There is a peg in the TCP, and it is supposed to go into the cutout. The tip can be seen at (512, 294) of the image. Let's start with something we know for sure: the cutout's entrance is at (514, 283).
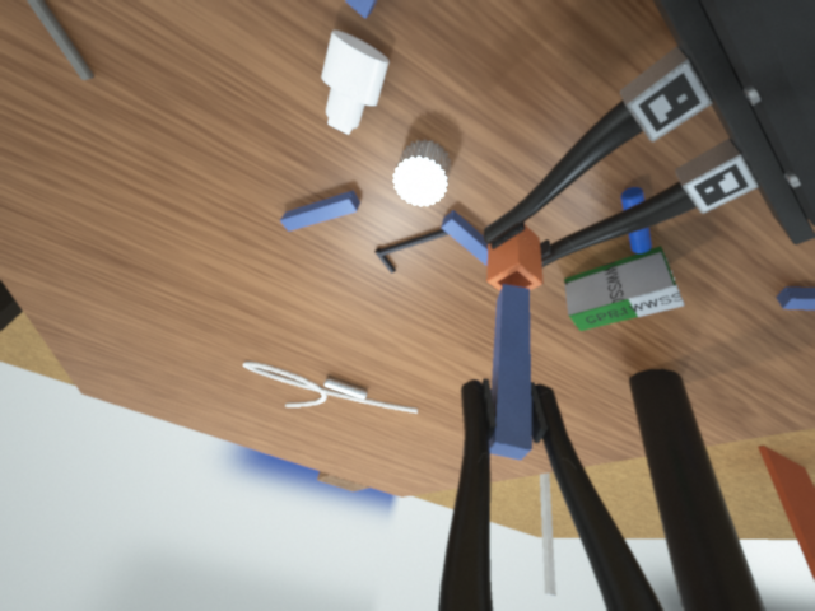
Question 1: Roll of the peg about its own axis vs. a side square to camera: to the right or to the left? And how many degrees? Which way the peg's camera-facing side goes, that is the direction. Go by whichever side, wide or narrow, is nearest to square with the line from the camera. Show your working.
Across its tip, its midline runs from (499, 292) to (525, 296)
Square to the camera, that would run from (499, 294) to (526, 294)
So it's rolled about 14° to the right
Answer: Right, 14°
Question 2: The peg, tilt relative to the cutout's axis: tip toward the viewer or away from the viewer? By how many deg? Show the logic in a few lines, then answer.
If it were straight, the peg would be seen about 50° from end-on
It's seen about 48° from end-on
Its rear end leans 50 - 48 = 2° toward the viewer, so its tip points away from the viewer
Answer: Away, 2°
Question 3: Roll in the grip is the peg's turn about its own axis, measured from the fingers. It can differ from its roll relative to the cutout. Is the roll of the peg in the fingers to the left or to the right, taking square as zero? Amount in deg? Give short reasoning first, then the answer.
Across its tip, its midline runs from (499, 292) to (525, 296)
Square in the fingers, that would run from (499, 292) to (525, 296)
So it's rolled about 0°
Answer: 0°
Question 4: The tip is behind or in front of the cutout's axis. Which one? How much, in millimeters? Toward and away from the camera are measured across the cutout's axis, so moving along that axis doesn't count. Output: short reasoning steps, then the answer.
Tip at (512, 294), cutout at (514, 283)
Gap along the axis ≈ 8.6 mm
Pushed straight in, it lands at (512, 279)
Its miss has a component of 4.1 px toward the viewer
Scale that way ≈ 1.54 px/mm
Offset = 4.1 / 1.54 = 2.7 mm
Answer: In front, 2.7 mm
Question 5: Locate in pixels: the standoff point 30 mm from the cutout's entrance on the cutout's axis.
(516, 341)
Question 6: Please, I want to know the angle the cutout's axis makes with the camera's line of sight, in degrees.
49°
